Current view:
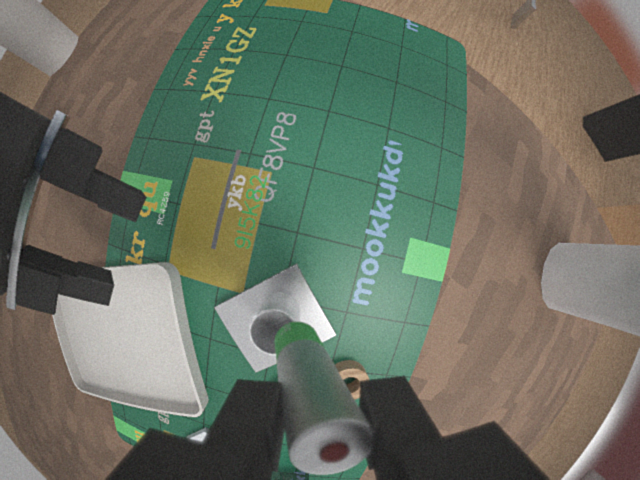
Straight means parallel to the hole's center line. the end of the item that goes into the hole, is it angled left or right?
left
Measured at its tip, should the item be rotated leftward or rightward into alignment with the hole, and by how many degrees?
Rightward, 8°
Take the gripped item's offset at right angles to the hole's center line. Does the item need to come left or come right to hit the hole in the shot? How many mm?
Left, 11.9 mm
